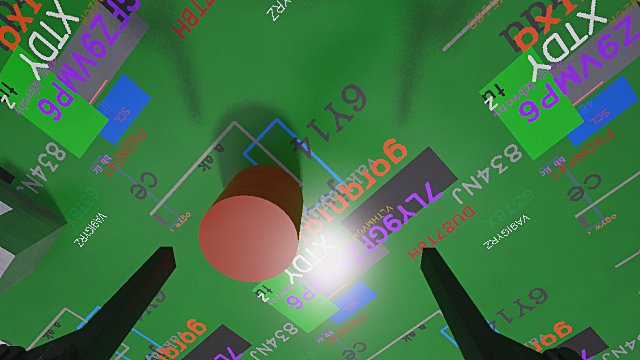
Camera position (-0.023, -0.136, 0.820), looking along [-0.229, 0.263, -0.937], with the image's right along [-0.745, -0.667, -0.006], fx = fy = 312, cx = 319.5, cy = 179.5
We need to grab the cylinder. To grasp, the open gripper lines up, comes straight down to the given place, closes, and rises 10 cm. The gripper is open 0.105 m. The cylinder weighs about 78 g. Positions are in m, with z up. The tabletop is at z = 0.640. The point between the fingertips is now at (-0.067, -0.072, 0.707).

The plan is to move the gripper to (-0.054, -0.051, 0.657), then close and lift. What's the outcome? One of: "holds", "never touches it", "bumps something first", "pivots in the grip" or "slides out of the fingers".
holds

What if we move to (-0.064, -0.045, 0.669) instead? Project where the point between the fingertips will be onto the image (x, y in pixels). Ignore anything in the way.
(268, 244)

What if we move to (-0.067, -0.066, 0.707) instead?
(289, 264)
